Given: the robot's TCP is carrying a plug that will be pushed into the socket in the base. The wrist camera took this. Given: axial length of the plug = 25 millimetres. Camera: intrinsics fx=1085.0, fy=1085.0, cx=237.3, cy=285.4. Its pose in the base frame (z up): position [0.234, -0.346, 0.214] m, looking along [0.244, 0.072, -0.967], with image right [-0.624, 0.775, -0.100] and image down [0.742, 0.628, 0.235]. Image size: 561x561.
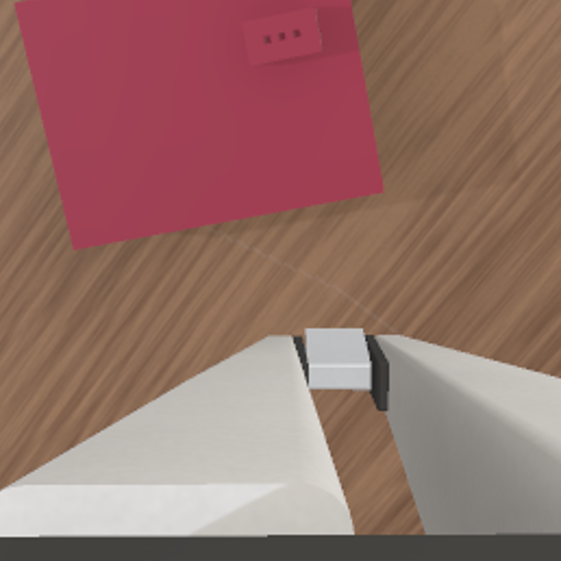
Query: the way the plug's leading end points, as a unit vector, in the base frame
[0.04, -0.02, -1.00]

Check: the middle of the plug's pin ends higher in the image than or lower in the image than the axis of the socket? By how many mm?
lower, 44.7 mm

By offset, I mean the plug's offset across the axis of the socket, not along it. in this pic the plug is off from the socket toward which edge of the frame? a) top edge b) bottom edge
b

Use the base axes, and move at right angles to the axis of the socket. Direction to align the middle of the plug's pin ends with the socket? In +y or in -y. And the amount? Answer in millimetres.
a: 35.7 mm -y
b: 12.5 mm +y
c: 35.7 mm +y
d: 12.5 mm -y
a

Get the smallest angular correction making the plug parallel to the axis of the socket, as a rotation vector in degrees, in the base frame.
[1, 3, 0]

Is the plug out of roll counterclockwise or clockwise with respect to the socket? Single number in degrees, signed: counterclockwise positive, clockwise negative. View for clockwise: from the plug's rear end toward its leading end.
-10.9

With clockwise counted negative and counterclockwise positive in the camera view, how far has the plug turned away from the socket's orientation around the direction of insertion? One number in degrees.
-10.9°
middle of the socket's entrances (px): [281, 36]
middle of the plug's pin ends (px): [332, 329]
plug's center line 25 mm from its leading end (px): [338, 376]
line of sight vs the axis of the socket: 3.5°

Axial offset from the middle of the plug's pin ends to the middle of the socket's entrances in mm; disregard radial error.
Hard to tell when looking along the axis: about 9 to 29 mm. A side view would help.
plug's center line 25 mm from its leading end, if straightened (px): [330, 380]
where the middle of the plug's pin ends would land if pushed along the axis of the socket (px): [334, 295]
